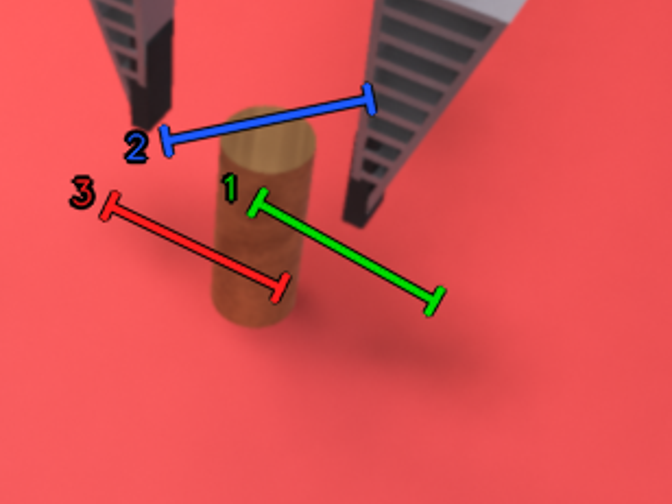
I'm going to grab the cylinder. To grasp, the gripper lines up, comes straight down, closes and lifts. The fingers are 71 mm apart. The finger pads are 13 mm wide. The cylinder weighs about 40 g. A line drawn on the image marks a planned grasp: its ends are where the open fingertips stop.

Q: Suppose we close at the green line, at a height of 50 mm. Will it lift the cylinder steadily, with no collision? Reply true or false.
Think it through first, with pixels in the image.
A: Open fingertips: [257, 202] and [434, 301]
Way in: a finger hits the cylinder at [274, 126].
Answer: false
